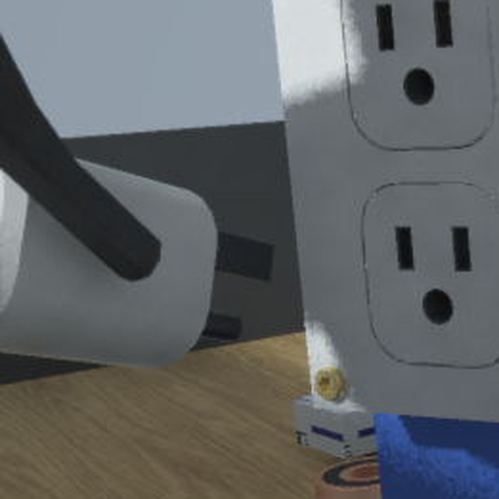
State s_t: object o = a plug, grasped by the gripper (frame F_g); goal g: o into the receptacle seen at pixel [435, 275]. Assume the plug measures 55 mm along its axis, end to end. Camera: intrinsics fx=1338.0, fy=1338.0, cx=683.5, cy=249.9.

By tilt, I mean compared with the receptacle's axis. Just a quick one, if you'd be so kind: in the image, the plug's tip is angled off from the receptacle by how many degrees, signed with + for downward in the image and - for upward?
+18°
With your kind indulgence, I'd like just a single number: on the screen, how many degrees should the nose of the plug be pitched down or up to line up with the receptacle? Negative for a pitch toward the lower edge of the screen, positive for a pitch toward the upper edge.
+18°
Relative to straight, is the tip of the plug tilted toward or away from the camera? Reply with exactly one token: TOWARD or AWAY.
AWAY
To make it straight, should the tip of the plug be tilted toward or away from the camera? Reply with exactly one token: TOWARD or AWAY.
TOWARD
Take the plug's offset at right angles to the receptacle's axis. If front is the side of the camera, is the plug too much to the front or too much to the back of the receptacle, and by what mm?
Too much to the back, 16 mm.
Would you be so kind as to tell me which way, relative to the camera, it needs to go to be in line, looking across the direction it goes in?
Toward the camera
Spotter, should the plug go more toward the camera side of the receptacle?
Yes
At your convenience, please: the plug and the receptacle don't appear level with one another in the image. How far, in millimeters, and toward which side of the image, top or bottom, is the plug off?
Toward the top, 7 mm
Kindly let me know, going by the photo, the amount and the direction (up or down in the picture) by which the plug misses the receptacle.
Up, 7 mm
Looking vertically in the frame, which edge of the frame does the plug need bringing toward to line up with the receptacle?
The bottom edge
